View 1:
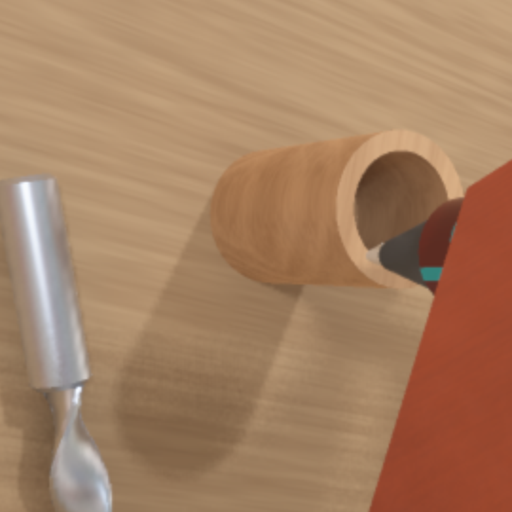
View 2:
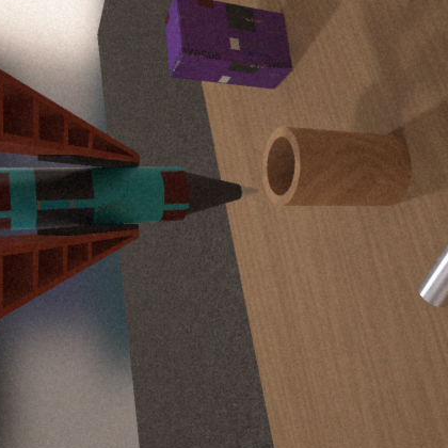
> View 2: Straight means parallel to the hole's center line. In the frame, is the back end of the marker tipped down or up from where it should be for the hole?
down
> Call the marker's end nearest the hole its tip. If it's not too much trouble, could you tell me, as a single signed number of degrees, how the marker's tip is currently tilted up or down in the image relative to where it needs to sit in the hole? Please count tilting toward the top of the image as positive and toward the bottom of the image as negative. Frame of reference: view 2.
+2.5°
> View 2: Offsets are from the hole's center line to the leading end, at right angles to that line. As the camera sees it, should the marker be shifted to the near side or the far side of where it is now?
the far side
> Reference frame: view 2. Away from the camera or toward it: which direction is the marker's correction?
Away from the camera.
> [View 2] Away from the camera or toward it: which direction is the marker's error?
Toward the camera.
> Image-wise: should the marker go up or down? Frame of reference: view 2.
Up
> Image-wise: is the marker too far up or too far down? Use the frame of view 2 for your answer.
Too far down
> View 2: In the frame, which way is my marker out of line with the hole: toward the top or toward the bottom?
bottom
